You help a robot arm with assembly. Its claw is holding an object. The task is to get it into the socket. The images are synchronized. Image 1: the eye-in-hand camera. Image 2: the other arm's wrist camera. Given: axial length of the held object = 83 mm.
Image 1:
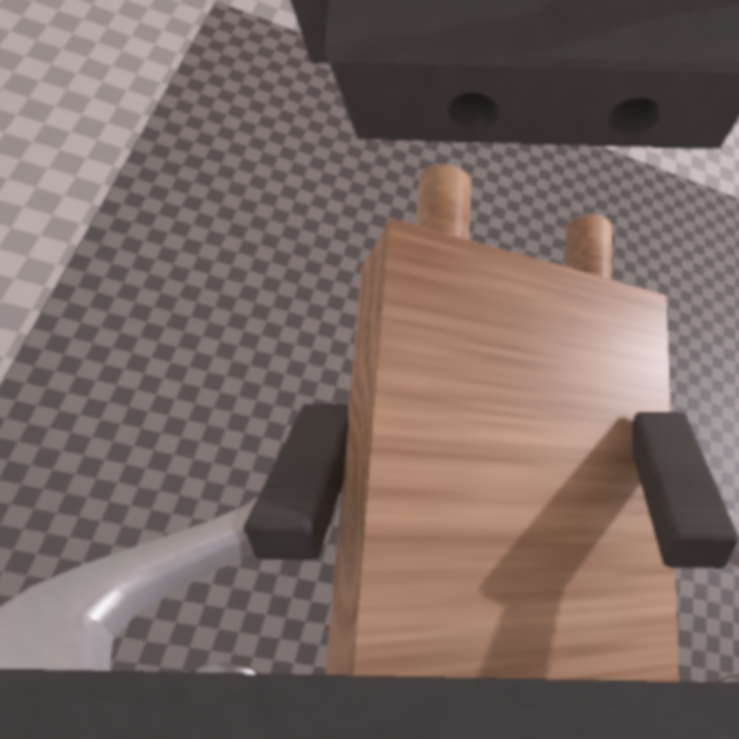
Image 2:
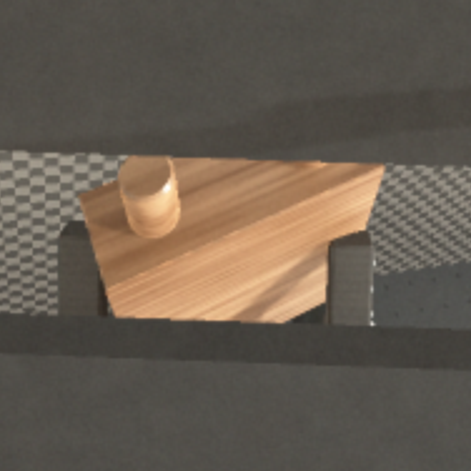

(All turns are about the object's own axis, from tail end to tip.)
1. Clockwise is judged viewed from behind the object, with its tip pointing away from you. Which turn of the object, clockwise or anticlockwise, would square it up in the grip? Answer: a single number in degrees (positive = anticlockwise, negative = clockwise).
26
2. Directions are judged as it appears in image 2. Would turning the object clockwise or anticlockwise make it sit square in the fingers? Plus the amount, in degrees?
clockwise, 26°
